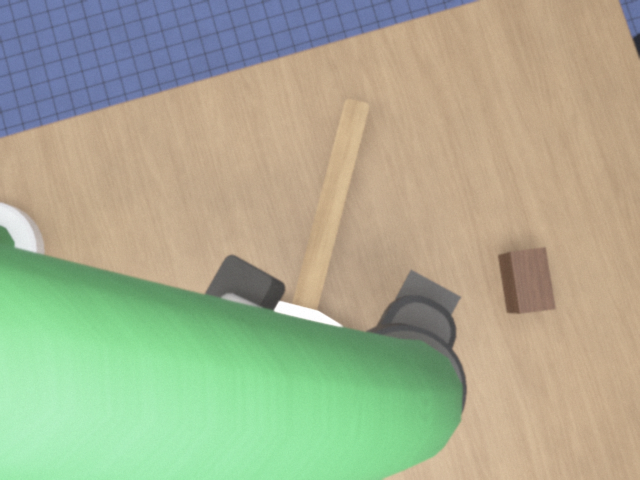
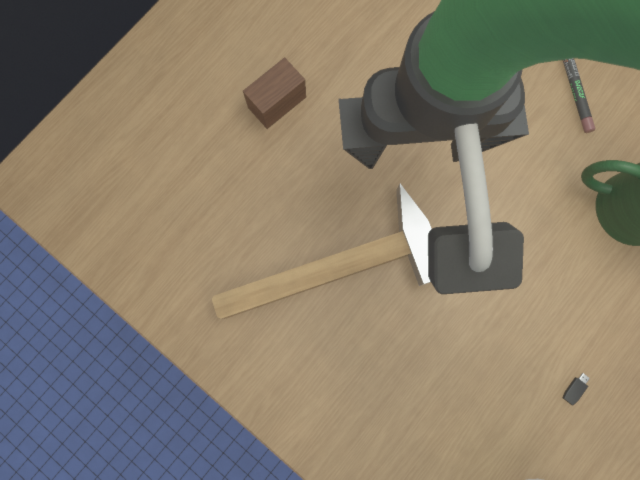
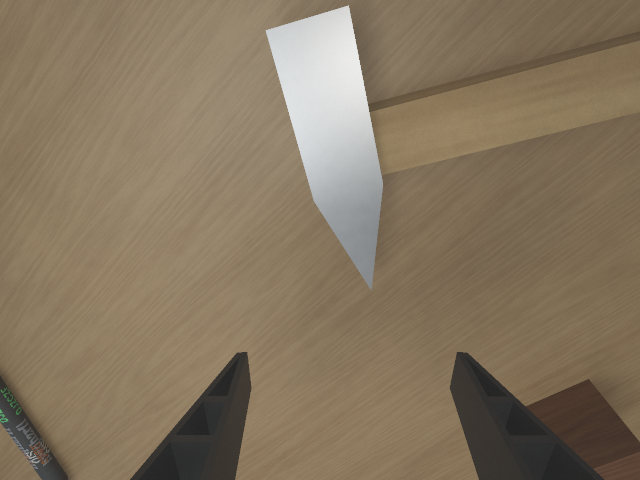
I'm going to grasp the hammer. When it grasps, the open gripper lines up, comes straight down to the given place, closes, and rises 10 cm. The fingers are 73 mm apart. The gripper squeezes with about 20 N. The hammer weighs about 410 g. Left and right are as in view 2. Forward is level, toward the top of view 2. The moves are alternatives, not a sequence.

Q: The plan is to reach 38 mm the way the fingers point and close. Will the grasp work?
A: No

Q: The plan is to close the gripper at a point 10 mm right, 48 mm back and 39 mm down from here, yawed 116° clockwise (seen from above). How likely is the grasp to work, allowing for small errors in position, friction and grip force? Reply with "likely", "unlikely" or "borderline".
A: unlikely

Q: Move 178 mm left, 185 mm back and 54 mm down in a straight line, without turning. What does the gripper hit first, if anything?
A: The hammer
